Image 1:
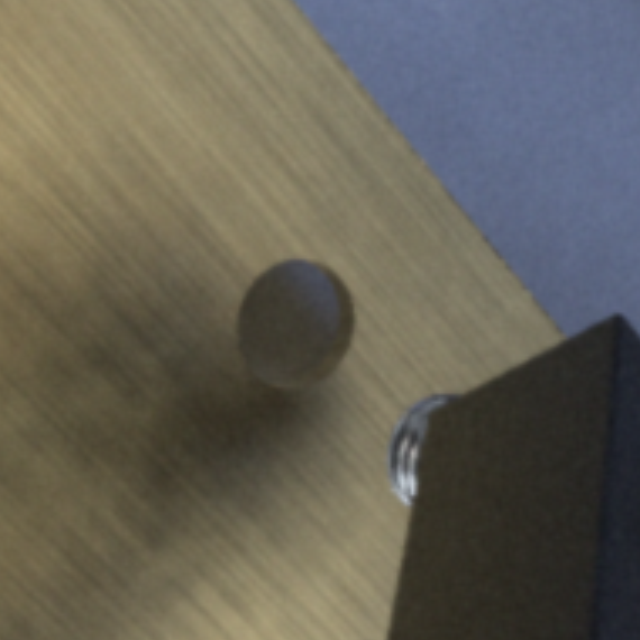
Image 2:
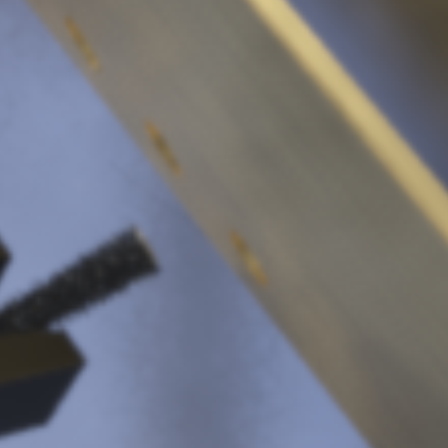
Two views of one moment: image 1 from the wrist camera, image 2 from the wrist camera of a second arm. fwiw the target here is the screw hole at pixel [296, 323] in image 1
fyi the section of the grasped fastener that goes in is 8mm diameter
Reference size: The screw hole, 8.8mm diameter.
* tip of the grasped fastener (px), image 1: [434, 451]
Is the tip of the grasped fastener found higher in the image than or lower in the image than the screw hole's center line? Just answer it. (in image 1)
lower
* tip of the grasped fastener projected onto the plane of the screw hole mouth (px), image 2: [211, 206]
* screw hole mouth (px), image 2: [248, 258]
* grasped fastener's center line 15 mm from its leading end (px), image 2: [49, 304]
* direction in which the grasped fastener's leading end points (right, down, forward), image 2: [0.84, -0.53, 0.16]
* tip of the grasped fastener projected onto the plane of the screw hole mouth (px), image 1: [358, 426]
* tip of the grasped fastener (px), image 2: [147, 247]
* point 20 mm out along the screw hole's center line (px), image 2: [123, 340]
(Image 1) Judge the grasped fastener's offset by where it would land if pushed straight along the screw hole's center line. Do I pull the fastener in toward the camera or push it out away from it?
Pull it in toward the camera, 6.8 mm.
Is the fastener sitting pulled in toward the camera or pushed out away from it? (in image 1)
Pushed out away from the camera, 6.8 mm.
